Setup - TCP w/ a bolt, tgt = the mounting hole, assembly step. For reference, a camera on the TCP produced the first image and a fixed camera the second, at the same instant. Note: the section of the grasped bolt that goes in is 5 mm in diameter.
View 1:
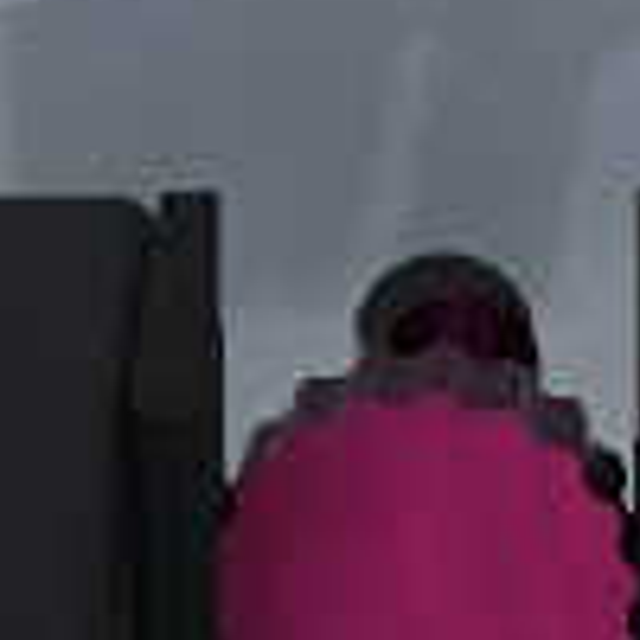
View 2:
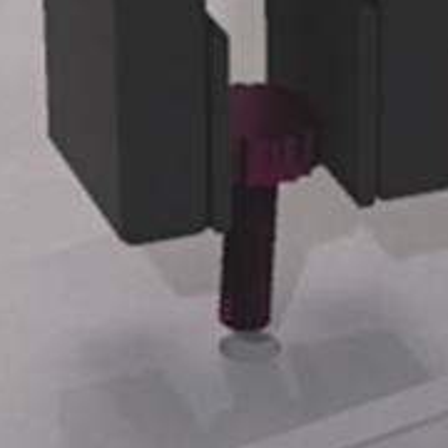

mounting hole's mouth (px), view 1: [443, 340]
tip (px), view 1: [462, 364]
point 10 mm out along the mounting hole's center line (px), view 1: [445, 441]
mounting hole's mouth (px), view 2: [249, 346]
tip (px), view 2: [244, 320]
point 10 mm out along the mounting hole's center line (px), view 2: [248, 251]
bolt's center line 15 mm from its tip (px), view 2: [252, 174]
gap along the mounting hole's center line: 3.0 mm
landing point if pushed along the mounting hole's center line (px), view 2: [244, 348]
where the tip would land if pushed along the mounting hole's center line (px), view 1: [462, 335]
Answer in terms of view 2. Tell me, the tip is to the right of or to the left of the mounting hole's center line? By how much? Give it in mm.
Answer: 0.5 mm left
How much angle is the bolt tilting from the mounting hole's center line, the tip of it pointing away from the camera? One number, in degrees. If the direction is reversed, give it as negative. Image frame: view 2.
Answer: -1.1
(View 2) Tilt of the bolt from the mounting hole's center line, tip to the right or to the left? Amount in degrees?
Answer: 3.3° left
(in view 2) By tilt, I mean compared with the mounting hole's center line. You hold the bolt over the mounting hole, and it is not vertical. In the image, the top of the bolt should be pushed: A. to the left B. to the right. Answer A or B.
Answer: A
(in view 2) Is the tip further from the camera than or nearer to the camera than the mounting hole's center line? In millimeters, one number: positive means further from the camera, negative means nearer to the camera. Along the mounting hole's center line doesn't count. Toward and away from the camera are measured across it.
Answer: -0.3
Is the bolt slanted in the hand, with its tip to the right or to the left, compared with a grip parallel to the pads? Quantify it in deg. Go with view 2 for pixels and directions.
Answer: 3.5° left
